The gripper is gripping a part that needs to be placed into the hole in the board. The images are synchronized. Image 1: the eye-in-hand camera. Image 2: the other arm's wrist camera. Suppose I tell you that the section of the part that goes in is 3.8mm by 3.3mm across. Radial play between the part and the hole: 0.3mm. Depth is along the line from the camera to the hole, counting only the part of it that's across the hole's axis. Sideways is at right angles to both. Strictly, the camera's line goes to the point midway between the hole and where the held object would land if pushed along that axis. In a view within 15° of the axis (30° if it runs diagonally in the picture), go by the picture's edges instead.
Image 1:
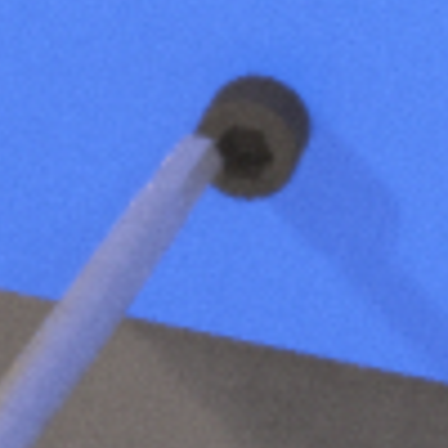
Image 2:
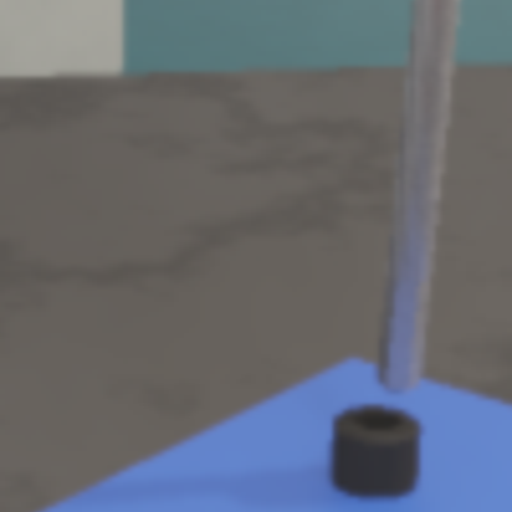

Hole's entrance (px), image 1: (243, 153)
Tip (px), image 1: (197, 157)
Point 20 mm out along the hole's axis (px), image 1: (181, 271)
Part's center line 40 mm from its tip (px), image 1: (29, 397)
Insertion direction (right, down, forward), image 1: [0.33, -0.33, 0.88]
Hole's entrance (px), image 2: (377, 420)
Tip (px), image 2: (397, 385)
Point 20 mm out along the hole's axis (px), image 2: (389, 197)
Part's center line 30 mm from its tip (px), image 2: (431, 47)
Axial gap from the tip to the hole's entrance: 0.0024 m
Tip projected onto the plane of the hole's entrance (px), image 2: (396, 411)
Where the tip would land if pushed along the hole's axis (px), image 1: (204, 144)
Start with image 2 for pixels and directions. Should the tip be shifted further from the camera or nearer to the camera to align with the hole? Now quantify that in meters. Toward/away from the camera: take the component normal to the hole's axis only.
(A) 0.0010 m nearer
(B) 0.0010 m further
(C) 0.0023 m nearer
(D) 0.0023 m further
C
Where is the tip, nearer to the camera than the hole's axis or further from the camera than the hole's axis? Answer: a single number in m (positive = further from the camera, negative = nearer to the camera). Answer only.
0.0023
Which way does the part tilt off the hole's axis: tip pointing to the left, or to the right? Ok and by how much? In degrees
Left, 2.4°
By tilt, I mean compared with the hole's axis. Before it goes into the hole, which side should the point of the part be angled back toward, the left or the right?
It should be angled back toward the right.
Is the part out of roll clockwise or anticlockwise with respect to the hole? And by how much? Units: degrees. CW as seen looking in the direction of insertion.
0.0°
